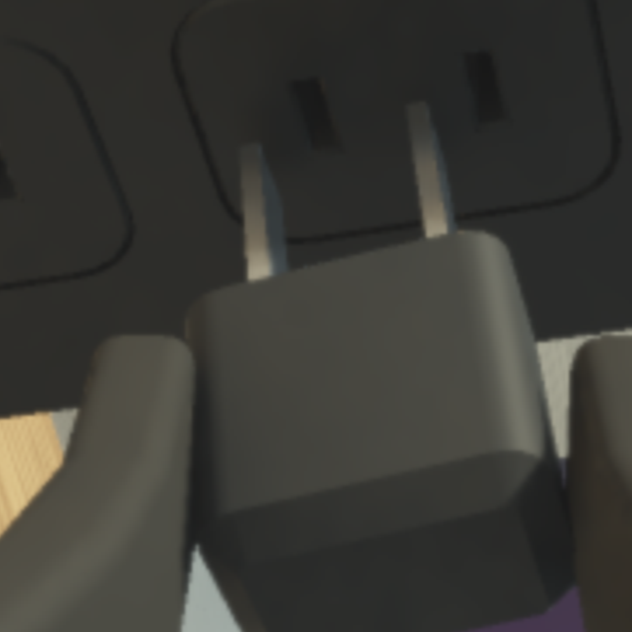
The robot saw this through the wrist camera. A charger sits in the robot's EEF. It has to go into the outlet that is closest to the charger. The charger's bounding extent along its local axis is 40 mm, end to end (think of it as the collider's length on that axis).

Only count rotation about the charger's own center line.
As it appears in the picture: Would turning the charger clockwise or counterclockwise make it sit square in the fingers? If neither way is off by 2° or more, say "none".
clockwise
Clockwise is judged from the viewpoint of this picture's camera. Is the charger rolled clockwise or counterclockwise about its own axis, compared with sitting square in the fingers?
counterclockwise
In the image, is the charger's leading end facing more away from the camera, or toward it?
away
